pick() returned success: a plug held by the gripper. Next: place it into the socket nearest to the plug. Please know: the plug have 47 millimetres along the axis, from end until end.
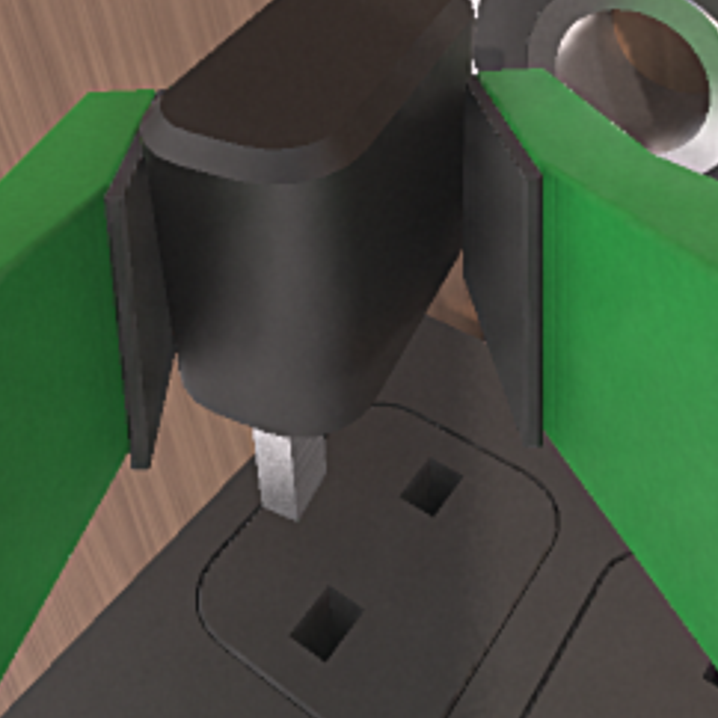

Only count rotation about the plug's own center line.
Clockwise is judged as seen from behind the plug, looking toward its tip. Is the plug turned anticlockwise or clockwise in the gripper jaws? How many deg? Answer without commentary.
29° clockwise
